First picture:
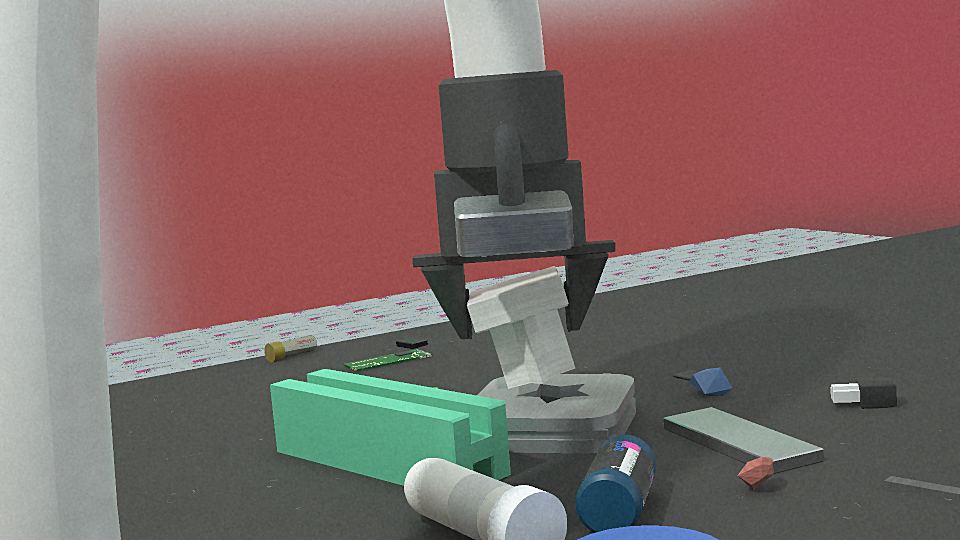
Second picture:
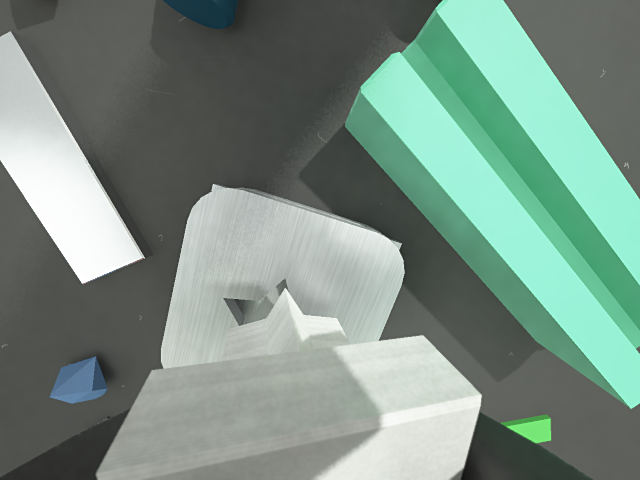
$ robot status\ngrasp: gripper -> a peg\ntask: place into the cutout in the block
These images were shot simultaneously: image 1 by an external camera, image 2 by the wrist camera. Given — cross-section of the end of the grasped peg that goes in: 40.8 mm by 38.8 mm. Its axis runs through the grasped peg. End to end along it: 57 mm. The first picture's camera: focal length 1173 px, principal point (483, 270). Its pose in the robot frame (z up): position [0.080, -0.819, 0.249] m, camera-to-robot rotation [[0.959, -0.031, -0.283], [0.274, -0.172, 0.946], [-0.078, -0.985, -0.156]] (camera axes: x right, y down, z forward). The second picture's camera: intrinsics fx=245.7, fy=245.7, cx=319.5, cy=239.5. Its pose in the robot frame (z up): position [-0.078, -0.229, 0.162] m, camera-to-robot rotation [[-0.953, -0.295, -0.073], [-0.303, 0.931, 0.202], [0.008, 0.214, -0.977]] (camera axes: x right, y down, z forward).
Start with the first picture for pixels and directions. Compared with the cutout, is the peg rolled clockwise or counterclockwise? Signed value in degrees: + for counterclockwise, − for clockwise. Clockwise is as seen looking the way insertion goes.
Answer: 15.7
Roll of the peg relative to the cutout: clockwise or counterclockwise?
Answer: counterclockwise
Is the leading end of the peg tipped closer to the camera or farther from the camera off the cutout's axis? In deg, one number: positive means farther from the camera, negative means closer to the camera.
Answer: -2.6
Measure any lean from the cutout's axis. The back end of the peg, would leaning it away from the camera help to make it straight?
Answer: No
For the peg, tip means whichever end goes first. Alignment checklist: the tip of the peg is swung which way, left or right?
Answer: right
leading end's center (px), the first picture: (541, 376)
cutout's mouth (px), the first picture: (555, 392)
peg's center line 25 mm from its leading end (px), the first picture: (528, 336)
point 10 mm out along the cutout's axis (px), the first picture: (554, 375)
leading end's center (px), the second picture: (285, 338)
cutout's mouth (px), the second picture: (270, 327)
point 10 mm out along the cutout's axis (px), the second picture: (265, 341)
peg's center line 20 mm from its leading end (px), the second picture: (291, 380)
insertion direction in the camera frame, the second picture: [-0.01, -0.21, 0.98]
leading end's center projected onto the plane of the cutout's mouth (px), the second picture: (288, 323)
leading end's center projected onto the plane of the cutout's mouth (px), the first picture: (542, 394)
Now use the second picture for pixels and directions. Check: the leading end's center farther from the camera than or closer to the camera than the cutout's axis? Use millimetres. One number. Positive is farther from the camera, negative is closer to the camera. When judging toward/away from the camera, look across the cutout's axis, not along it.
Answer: -3.9
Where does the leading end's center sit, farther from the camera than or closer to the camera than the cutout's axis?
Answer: closer
